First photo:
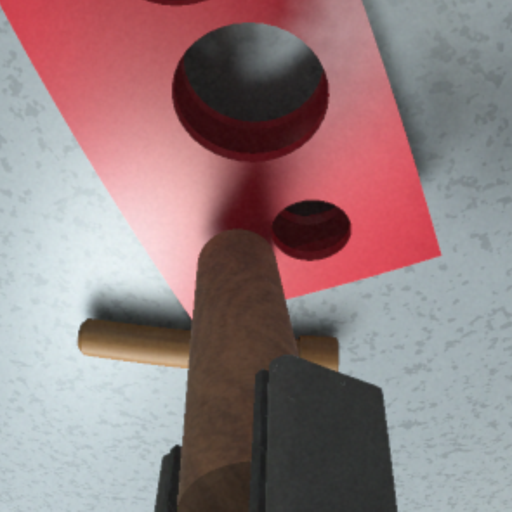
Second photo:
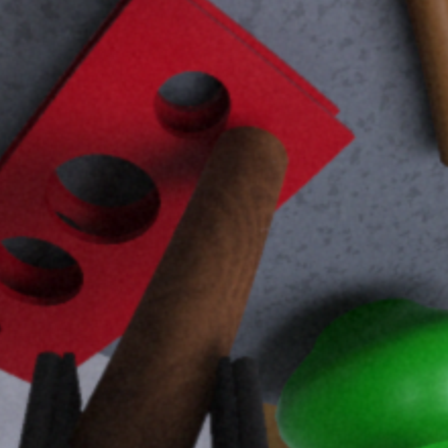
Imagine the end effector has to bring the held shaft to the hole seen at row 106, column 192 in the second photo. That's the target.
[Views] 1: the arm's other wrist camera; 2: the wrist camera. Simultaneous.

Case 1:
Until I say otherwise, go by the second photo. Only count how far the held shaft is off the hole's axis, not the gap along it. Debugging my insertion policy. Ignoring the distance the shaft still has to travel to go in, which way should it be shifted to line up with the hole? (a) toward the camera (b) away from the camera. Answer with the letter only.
a
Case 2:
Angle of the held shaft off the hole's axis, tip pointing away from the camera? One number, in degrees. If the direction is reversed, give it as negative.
-1
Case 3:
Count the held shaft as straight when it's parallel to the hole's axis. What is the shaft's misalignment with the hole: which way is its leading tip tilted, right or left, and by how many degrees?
Right, 21 degrees
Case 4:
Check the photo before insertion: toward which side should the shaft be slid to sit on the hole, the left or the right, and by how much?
The left, 12.7 mm
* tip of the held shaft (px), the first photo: (237, 266)
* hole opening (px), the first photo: (311, 231)
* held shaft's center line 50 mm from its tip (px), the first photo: (244, 371)
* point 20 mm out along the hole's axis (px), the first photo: (314, 287)
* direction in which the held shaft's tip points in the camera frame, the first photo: [-0.07, -0.12, 0.99]
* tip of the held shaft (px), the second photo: (250, 156)
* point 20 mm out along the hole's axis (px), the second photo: (196, 148)
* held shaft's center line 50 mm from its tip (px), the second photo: (192, 306)
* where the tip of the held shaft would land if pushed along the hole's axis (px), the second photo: (248, 145)
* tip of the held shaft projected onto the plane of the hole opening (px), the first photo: (238, 252)
